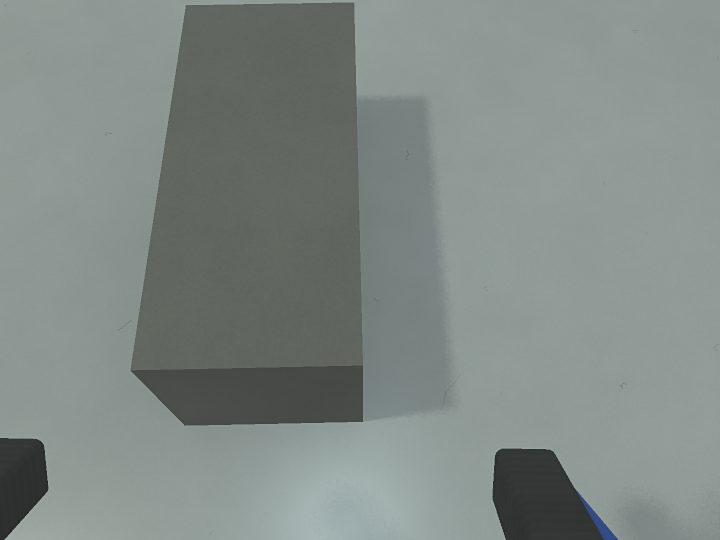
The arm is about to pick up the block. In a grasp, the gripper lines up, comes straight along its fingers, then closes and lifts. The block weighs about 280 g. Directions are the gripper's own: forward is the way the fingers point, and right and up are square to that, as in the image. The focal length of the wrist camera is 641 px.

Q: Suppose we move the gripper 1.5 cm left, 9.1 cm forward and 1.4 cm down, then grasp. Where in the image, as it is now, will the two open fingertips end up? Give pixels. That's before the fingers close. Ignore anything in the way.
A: (153, 351) and (382, 355)

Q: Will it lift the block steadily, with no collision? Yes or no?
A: Yes

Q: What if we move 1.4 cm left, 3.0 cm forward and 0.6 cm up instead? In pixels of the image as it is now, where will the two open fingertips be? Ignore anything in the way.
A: (49, 358) and (395, 364)

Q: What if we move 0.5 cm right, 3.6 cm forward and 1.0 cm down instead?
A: (157, 422) and (480, 429)

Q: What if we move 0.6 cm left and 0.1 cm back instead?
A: (2, 468) and (451, 478)

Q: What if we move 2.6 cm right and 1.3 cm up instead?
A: (212, 387) and (674, 396)
